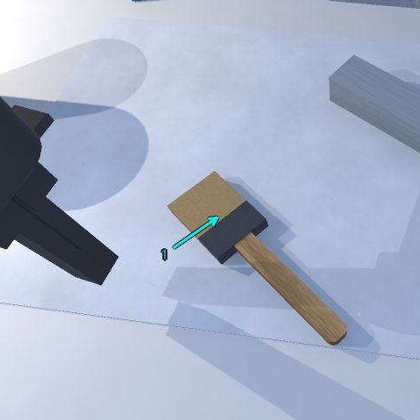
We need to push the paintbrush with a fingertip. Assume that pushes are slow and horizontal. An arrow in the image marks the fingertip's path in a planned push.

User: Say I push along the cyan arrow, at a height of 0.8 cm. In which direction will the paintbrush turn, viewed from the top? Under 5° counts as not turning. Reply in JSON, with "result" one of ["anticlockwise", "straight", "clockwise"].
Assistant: {"result": "clockwise"}
